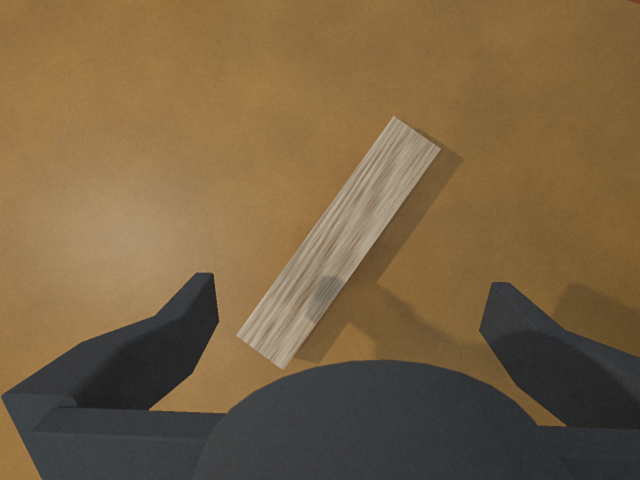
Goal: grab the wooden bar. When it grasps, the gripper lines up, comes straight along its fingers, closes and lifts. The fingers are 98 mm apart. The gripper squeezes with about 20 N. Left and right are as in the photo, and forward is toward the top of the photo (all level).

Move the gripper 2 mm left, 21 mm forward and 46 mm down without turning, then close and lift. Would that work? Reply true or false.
false

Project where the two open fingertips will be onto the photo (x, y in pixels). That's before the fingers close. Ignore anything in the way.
(243, 244) and (433, 249)
